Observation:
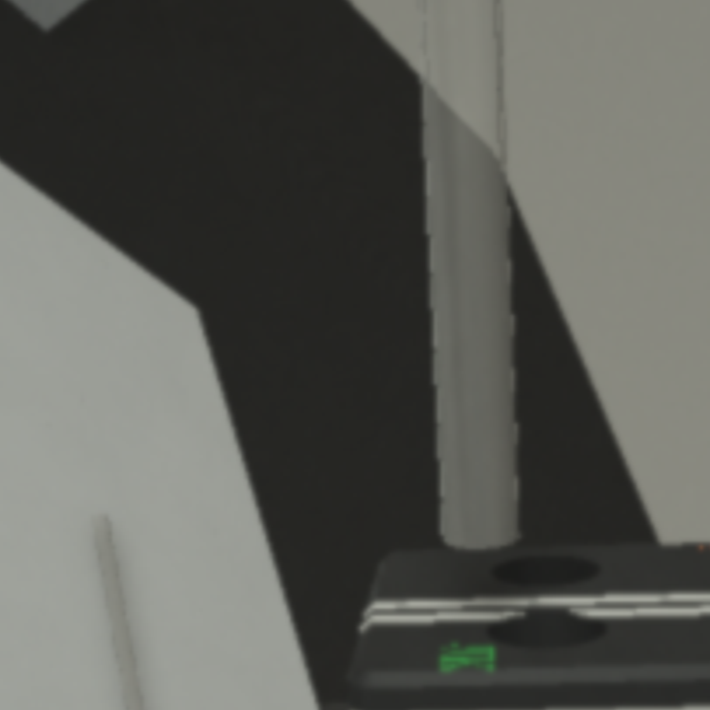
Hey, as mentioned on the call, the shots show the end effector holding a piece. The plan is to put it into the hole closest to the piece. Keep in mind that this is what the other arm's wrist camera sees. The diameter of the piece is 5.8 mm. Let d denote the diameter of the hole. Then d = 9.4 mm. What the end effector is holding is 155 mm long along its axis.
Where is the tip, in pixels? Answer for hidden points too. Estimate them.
(481,538)
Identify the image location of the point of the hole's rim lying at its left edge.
(485,631)
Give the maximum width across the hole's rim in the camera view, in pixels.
121
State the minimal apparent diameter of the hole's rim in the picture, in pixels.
37
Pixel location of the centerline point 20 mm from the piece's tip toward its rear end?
(470,272)
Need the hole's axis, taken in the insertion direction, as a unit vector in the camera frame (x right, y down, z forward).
[0.03, 0.93, 0.37]
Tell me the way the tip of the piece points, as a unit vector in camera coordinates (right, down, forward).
[0.03, 0.93, 0.37]
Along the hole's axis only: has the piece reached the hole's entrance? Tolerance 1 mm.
No
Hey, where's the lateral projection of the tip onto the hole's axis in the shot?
(544,547)
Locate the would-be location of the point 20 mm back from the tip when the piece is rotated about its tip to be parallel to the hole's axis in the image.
(470,273)
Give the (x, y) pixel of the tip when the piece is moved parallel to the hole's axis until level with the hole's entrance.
(484,619)
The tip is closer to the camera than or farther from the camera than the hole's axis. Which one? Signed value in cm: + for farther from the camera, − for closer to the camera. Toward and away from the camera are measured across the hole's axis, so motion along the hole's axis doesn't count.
0.30
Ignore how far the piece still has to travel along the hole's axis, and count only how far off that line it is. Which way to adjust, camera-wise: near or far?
Near.
